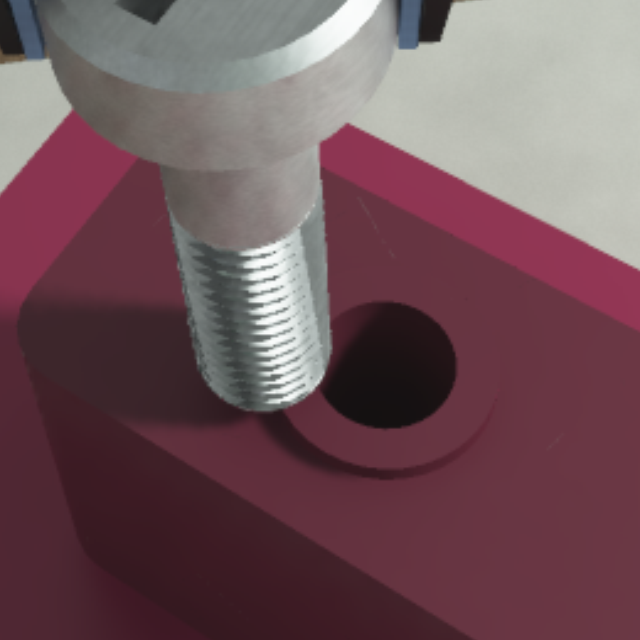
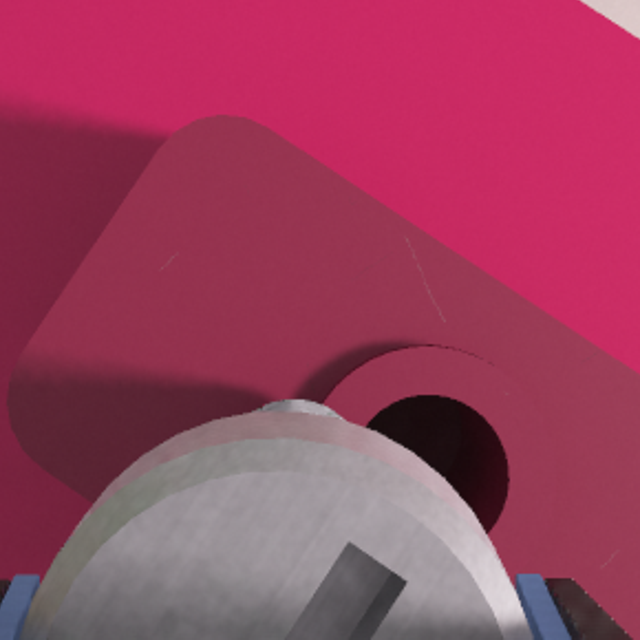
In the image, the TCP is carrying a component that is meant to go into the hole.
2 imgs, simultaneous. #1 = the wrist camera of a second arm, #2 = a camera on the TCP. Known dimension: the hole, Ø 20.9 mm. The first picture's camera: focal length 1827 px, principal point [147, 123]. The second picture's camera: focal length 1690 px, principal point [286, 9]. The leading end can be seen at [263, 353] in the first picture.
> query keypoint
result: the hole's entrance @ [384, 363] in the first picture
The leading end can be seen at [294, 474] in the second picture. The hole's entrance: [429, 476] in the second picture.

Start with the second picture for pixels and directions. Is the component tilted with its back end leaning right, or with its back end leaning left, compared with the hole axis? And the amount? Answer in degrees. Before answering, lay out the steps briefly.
Leading end at [294, 474]
50 mm back along its center line: [287, 561]
If it were straight, that would be at [298, 541]
The difference has a component of 11.2 px left
At about 10.09 px/mm, that's 11.2 / 10.09 = 1.1 mm
Its back end leans asin(1.1 / 50) = 1° that way, so its leading end points right
So: Left, 1 degree
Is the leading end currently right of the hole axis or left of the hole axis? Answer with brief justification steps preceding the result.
Leading end at [294, 474], hole at [429, 476]
Gap along the axis ≈ 2.7 mm
Pushed straight in, it lands at [293, 471]
Its miss has a component of 135.2 px left
Scale that way ≈ 7.69 px/mm
Offset = 135.2 / 7.69 = 17.6 mm
So: Left
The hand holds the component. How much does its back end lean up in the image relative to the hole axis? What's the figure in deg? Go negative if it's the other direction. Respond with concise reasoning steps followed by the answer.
Leading end at [294, 474]
50 mm back along its center line: [287, 561]
If it were straight, that would be at [298, 541]
The difference has a component of 20.0 px down in the image
At about 10.45 px/mm, that's 20.0 / 10.45 = 1.9 mm
Its back end leans asin(1.9 / 50) = 2° that way, so its leading end points up in the image
So: -2
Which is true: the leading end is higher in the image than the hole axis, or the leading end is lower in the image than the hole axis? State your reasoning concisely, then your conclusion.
Leading end at [294, 474], hole at [429, 476]
Gap along the axis ≈ 2.7 mm
Pushed straight in, it lands at [293, 471]
Its miss has a component of 4.9 px up in the image
Scale that way ≈ 7.91 px/mm
Offset = 4.9 / 7.91 = 0.6 mm
So: Higher
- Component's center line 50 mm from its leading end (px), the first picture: [241, 178]
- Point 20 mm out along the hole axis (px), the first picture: [387, 296]
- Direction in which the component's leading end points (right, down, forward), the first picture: [0.11, 0.54, 0.84]
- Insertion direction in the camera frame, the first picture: [0.09, 0.57, 0.82]
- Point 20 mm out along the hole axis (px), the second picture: [443, 499]
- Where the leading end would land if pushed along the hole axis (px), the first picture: [264, 361]
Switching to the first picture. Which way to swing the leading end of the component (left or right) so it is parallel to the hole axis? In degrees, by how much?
Left, 1 degree
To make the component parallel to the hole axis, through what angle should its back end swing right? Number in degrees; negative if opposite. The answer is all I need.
1
